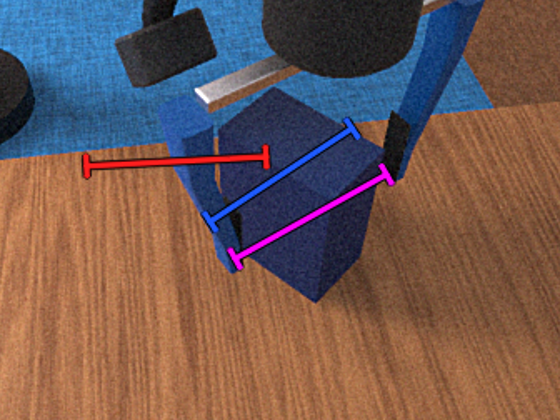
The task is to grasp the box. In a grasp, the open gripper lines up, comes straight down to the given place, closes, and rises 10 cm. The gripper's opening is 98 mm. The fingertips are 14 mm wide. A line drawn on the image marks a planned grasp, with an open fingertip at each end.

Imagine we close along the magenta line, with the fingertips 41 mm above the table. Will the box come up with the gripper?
Yes
